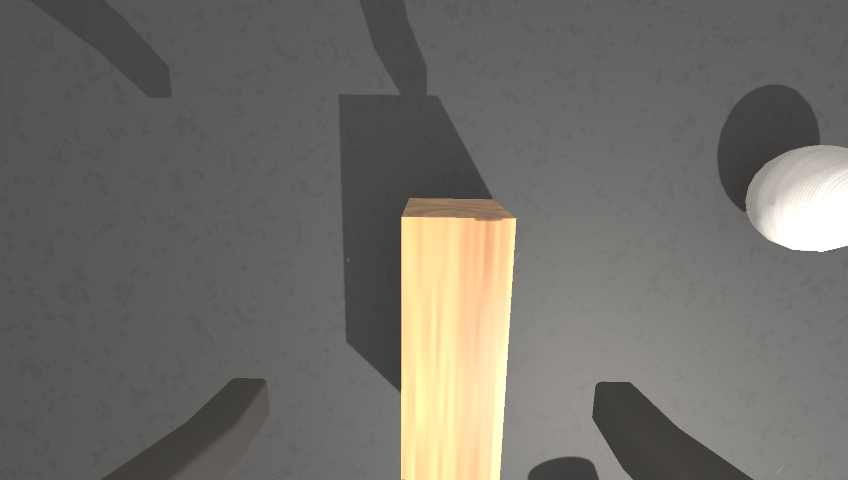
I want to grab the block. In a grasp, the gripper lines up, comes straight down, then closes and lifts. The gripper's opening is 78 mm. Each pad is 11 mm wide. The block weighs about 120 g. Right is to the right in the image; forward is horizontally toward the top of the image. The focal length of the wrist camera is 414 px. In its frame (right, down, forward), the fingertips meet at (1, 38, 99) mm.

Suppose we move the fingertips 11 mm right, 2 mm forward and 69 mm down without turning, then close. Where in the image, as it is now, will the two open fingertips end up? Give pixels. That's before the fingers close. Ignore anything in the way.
(362, 293) and (556, 294)

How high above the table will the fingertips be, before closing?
29 mm

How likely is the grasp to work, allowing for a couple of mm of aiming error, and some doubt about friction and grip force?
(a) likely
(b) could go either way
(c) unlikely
a
